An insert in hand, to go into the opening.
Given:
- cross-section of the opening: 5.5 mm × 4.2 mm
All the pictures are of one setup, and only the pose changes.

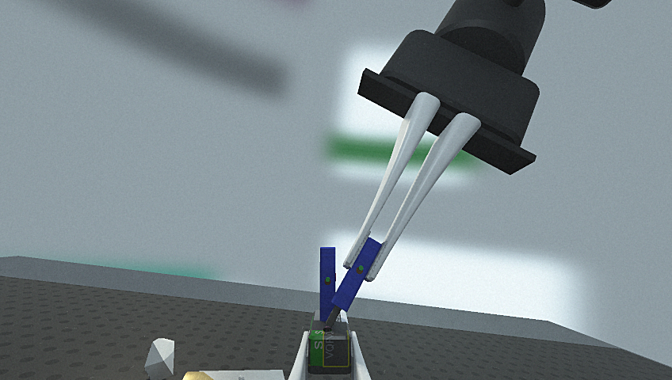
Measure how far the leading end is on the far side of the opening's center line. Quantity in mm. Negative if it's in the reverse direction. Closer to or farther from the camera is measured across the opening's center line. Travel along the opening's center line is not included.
2

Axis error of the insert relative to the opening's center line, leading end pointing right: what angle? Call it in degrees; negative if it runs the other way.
-31

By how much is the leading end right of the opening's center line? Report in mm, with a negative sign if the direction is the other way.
1
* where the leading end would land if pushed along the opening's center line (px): x=328, y=328

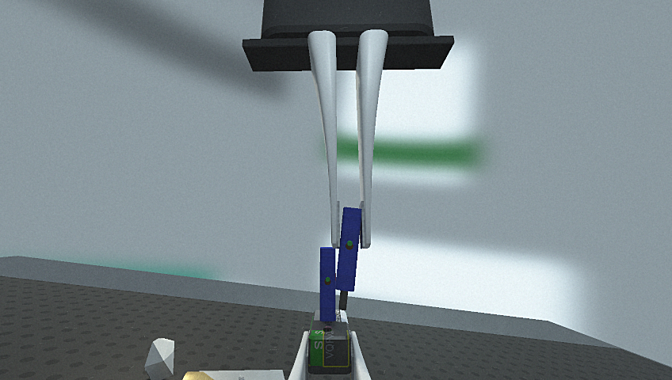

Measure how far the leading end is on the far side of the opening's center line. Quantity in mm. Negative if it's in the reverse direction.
-5

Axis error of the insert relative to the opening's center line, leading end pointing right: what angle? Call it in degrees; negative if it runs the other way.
-6

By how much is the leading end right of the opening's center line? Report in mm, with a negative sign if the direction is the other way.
7
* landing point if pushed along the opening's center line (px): x=342, y=333

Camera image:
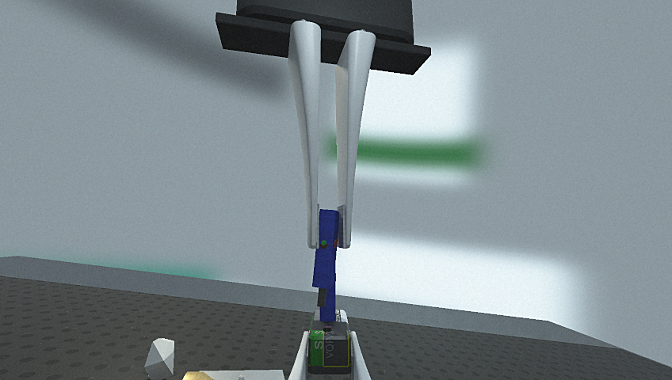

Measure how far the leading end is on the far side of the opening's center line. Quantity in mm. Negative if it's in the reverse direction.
2

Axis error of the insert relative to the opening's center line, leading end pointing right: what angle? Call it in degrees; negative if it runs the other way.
-5

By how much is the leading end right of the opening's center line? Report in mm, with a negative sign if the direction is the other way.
-3
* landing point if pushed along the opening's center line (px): x=321, y=328

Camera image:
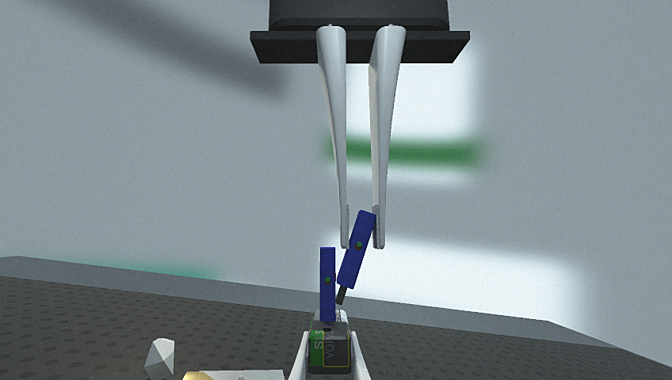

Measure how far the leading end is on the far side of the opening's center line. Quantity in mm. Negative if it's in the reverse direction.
3

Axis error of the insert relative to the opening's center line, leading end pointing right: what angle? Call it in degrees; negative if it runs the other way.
-19

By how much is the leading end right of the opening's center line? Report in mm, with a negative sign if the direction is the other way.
6
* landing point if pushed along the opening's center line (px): x=338, y=327

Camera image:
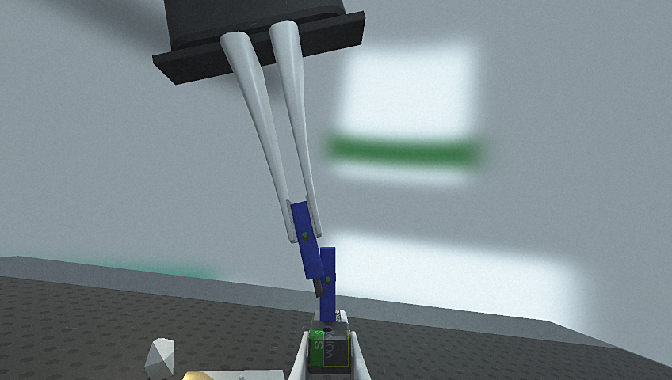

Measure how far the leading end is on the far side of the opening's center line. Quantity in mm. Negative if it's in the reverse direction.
2

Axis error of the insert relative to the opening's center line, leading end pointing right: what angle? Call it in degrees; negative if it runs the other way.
14

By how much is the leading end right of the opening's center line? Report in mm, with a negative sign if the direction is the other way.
-4
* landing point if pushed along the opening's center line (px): x=319, y=328

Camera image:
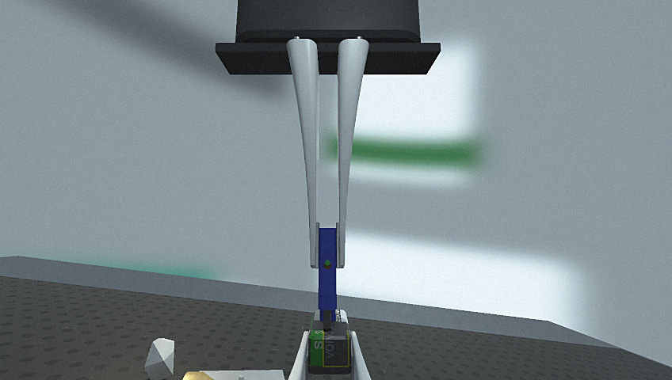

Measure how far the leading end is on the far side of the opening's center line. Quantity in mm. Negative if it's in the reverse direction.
0

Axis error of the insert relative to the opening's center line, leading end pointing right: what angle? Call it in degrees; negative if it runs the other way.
0

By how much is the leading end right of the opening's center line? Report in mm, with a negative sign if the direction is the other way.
0
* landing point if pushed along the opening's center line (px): x=327, y=329

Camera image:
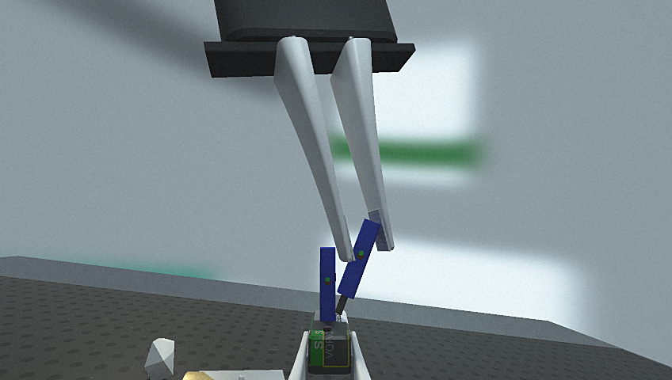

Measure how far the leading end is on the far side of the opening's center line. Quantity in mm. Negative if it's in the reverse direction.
1

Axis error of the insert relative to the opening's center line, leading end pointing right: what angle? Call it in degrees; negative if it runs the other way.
-22

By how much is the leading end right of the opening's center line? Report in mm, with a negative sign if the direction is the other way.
6
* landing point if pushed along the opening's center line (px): x=338, y=328

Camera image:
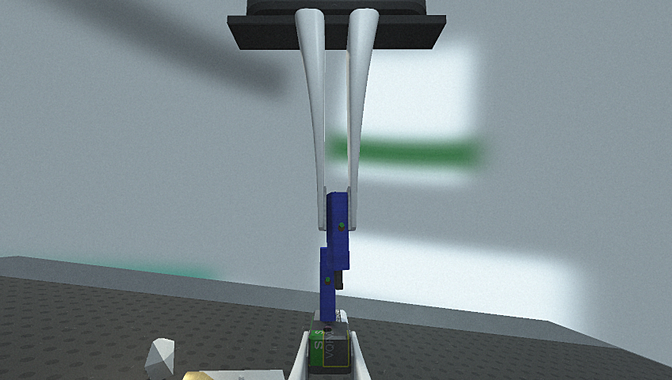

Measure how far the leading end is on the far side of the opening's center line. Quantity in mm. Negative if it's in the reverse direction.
0

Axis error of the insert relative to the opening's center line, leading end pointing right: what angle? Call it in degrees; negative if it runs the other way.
1

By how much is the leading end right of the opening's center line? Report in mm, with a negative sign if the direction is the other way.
6
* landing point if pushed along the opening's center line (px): x=338, y=329
